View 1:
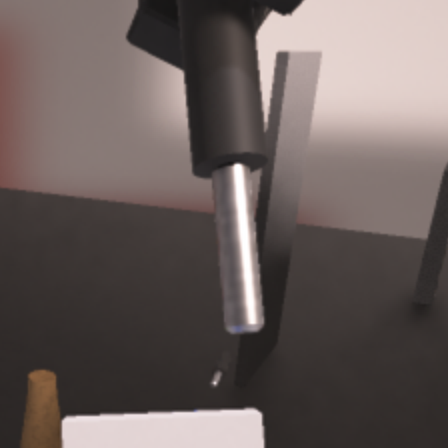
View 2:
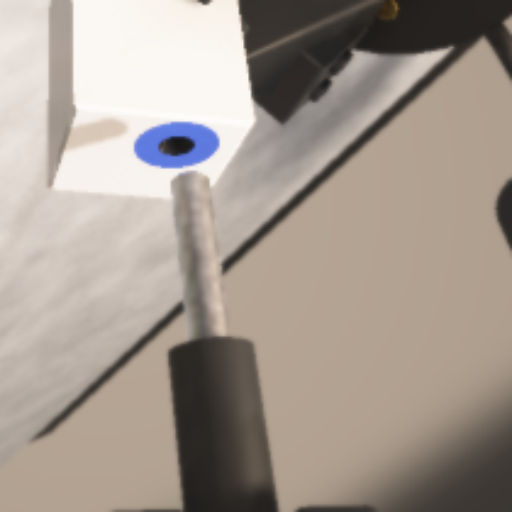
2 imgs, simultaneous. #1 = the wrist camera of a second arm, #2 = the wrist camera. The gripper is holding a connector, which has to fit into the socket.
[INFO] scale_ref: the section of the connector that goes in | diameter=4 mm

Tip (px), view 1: [245, 332]
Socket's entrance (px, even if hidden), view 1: [186, 413]
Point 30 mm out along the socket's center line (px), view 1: [168, 134]
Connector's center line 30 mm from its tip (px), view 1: [219, 59]
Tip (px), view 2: [189, 177]
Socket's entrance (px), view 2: [176, 145]
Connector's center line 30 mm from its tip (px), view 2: [227, 487]
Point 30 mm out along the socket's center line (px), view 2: [199, 408]
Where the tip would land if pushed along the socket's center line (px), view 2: [182, 110]
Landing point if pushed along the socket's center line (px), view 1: [250, 410]

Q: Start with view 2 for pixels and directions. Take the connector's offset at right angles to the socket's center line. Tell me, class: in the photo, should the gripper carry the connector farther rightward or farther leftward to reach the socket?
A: It should carry it farther leftward.

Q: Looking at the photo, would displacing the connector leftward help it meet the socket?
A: Yes

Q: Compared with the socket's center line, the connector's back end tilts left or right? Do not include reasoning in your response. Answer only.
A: Right

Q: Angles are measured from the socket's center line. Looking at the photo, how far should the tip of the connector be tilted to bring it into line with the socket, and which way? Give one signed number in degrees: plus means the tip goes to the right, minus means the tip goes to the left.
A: 1.6°

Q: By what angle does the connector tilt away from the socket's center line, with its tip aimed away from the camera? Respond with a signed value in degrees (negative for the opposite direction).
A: -2.3

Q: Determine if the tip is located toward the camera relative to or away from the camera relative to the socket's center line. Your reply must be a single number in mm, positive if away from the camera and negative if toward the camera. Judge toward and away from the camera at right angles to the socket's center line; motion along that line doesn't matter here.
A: -7.0
